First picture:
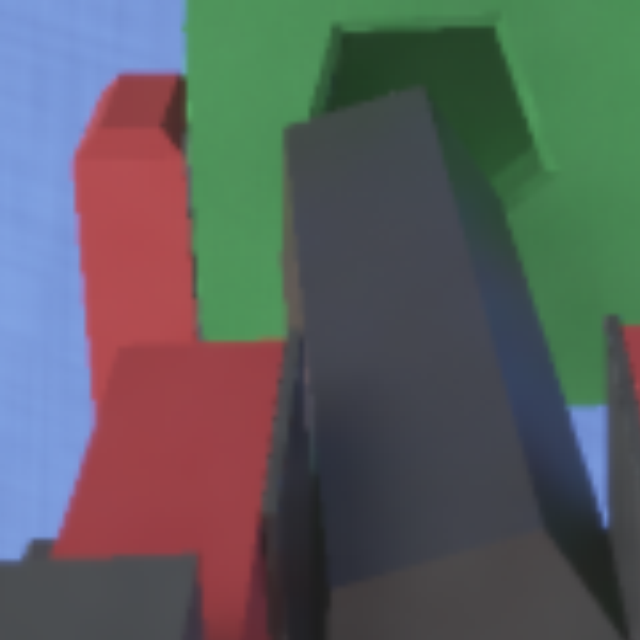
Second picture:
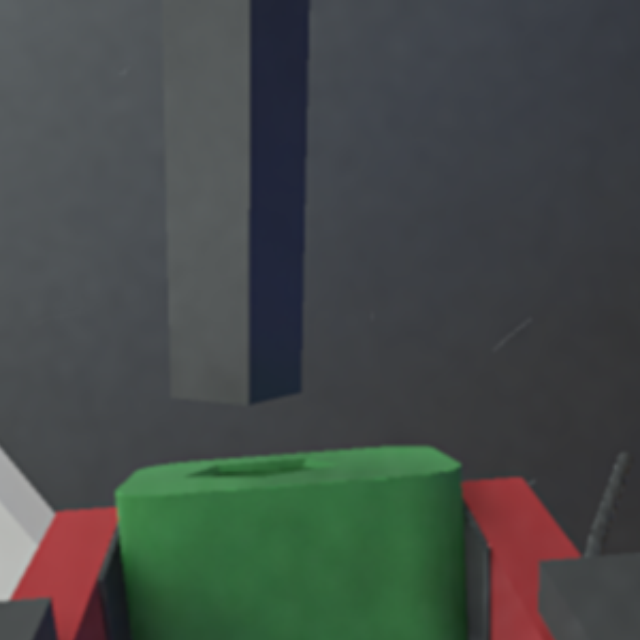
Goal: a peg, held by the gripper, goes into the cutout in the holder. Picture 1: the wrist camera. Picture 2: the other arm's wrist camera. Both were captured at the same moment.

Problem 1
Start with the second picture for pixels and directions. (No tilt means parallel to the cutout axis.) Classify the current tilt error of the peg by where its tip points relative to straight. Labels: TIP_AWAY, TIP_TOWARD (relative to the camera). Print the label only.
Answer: TIP_AWAY
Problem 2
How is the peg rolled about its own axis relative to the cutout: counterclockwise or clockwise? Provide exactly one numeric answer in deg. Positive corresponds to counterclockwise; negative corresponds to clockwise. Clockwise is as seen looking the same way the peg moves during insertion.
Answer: +13.6
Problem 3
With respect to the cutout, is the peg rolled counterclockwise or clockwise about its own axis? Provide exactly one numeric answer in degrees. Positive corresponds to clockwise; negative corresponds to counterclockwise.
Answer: -13.6
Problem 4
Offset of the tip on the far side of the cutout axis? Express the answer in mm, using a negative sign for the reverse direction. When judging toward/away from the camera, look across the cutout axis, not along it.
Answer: -3.1
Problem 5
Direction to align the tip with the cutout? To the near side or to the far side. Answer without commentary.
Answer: far side
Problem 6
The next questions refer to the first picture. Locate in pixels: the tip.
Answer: (380, 198)
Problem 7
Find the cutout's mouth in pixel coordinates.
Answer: (422, 135)
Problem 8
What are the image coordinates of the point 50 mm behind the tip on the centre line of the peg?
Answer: (432, 466)
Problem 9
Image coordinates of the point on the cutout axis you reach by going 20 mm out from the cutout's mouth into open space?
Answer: (415, 169)
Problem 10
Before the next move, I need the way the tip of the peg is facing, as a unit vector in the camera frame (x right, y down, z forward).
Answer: [-0.06, -0.45, 0.89]
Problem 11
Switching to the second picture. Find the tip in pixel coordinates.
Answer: (232, 390)
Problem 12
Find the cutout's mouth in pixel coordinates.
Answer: (261, 468)
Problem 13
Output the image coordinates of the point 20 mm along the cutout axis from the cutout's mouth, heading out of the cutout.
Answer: (248, 309)
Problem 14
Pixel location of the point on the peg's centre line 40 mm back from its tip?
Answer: (231, 33)
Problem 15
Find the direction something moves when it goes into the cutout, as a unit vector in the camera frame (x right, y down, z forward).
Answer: [0.07, 0.97, 0.23]
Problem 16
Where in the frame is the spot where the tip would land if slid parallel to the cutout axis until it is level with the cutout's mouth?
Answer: (239, 472)
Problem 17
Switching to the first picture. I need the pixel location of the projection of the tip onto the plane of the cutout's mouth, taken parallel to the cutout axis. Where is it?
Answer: (386, 179)
